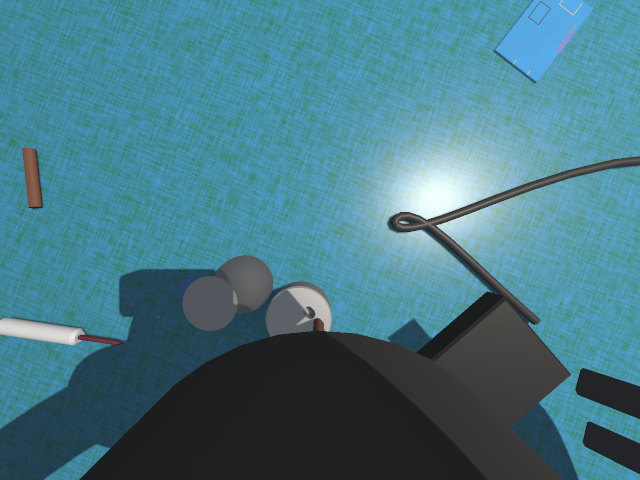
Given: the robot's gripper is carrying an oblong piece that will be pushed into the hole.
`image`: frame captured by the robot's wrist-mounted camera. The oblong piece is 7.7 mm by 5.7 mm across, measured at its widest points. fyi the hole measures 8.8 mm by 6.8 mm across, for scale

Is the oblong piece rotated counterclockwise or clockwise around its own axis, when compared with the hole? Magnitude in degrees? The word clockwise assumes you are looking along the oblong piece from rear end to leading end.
Counterclockwise, 1 degree
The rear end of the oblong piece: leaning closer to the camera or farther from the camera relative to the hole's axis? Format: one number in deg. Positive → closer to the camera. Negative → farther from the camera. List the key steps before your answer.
Leading end at [318, 323]
10 mm back along its center line: [318, 329]
If it were straight, that would be at [318, 329]
The difference has a component of 0.0 px closer to the camera
At about 1.6 px/mm, that's 0.0 / 1.6 = 0.0 mm
Its rear end leans asin(0.0 / 10) = 0° that way
Answer: 0
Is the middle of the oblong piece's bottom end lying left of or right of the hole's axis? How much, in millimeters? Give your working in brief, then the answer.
Leading end at [318, 323], hole at [309, 312]
Gap along the axis ≈ 2.3 mm
Pushed straight in, it lands at [318, 322]
Its miss has a component of 10.1 px right
Scale that way ≈ 1.48 px/mm
Offset = 10.1 / 1.48 = 6.8 mm
Answer: Right, 6.8 mm
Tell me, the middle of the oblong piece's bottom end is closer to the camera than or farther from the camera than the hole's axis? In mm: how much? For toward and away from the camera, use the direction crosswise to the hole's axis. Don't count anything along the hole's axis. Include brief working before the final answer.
Leading end at [318, 323], hole at [309, 312]
Gap along the axis ≈ 2.3 mm
Pushed straight in, it lands at [318, 322]
Its miss has a component of 9.0 px farther from the camera
Scale that way ≈ 1.48 px/mm
Offset = 9.0 / 1.48 = 6.1 mm
Answer: Farther, 6.1 mm
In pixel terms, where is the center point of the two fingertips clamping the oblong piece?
[320, 345]
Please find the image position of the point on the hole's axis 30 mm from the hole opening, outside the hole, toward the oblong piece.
[307, 328]
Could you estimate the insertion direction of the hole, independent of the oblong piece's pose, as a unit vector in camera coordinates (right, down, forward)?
[0.00, 0.00, 1.00]
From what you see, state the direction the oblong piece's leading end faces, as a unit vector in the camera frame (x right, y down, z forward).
[0.00, 0.00, 1.00]
